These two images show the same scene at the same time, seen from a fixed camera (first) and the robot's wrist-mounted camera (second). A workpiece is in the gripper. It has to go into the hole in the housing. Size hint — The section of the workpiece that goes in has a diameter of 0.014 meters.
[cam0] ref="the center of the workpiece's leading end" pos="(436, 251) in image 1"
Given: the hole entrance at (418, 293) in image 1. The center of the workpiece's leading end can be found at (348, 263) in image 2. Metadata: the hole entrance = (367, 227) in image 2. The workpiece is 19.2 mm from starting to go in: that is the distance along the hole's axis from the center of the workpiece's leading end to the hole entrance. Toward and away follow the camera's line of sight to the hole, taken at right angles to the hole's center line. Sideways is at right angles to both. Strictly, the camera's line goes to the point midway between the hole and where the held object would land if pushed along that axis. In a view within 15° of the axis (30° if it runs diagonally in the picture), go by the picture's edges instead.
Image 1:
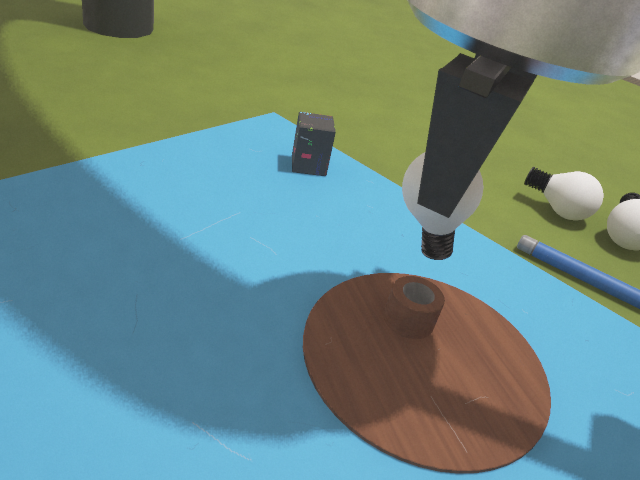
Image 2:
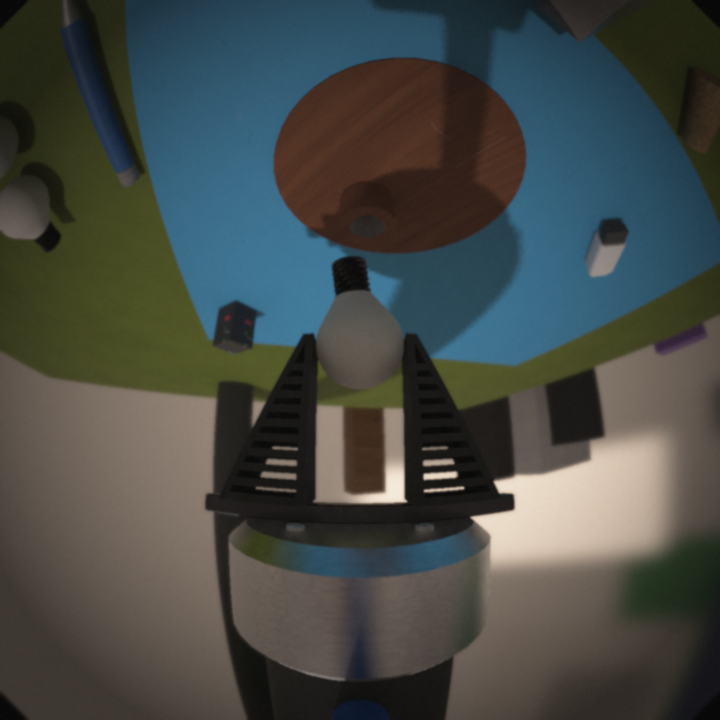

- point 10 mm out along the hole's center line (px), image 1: (425, 276)
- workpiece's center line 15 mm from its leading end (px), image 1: (439, 222)
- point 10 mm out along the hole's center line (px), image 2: (368, 244)
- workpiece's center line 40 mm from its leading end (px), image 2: (362, 366)
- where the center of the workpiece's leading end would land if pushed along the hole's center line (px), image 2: (348, 227)
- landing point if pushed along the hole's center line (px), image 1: (424, 284)

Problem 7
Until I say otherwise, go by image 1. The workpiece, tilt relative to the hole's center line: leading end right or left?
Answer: right

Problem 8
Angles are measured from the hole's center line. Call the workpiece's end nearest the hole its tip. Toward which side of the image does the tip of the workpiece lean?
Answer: Right

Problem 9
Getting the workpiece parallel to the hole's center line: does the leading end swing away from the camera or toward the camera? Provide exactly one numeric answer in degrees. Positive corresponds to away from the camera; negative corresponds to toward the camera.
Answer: -6

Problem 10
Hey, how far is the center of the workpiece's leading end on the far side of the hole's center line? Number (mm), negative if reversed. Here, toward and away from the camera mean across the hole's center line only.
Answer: 8

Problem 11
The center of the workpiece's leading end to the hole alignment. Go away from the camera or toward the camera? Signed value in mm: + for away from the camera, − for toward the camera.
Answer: -8
